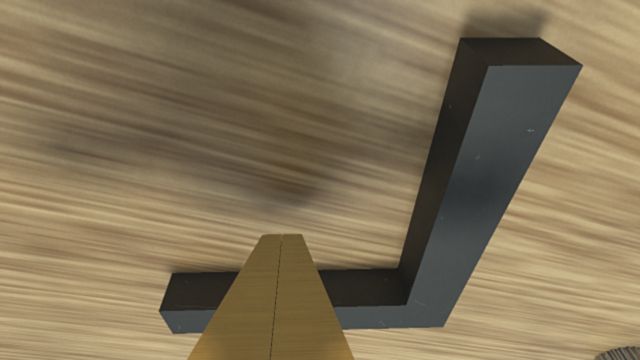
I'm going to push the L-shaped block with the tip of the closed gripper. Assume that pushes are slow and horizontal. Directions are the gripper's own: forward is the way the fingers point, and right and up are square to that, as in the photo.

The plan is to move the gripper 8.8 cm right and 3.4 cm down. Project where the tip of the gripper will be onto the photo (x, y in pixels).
[508, 288]

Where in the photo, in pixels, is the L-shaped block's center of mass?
[365, 263]

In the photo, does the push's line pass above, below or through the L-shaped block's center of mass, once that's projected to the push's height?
Above it

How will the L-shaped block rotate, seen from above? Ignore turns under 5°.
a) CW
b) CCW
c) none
a

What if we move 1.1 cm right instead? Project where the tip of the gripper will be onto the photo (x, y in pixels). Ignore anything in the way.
[317, 237]
